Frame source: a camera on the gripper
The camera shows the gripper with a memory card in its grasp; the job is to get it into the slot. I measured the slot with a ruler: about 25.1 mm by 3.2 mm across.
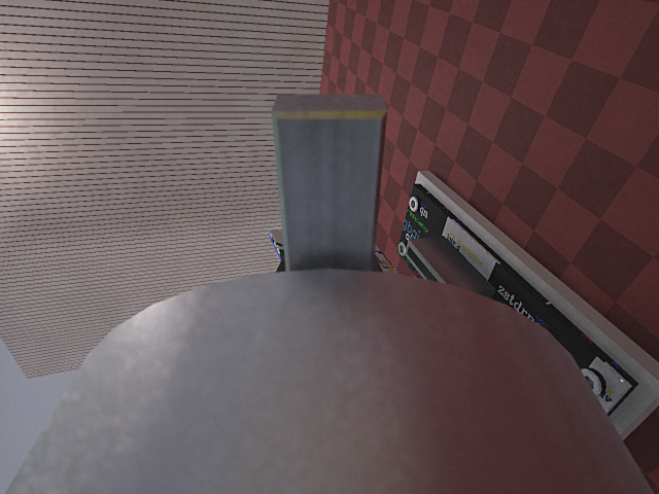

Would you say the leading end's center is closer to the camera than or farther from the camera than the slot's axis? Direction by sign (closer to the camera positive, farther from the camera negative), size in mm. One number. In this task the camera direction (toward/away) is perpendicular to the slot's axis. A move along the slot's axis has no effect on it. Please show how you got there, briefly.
Leading end at (381,254), slot at (427,273)
Gap along the axis ≈ 13.4 mm
Pushed straight in, it lands at (419,249)
Its miss has a component of 3.7 px farther from the camera
Scale that way ≈ 1.73 px/mm
Offset = 3.7 / 1.73 = 2.1 mm
So: -2.1
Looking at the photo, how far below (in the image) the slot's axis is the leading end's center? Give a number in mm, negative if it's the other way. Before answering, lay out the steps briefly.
Leading end at (381,254), slot at (427,273)
Gap along the axis ≈ 13.4 mm
Pushed straight in, it lands at (419,249)
Its miss has a component of 24.4 px up in the image
Scale that way ≈ 3.22 px/mm
Offset = 24.4 / 3.22 = 7.6 mm
So: -7.6
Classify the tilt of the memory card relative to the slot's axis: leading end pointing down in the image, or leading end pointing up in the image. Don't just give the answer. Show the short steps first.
Leading end at (381,254)
30 mm back along its center line: (288,258)
If it were straight, that would be at (284,267)
The difference has a component of 8.1 px up in the image
At about 3.64 px/mm, that's 8.1 / 3.64 = 2.2 mm
Its back end leans asin(2.2 / 30) = 4° that way, so its leading end points down in the image
So: down
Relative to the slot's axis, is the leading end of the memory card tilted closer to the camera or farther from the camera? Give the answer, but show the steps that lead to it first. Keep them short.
If it were straight, the memory card would be seen about 64° from end-on
It's seen about 56° from end-on
Its back end leans 64 - 56 = 8° closer to the camera, so its leading end points farther from the camera
So: farther
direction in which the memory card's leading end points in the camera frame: [0.90, -0.02, 0.44]
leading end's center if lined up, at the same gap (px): (388,279)
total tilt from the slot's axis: 9 deg
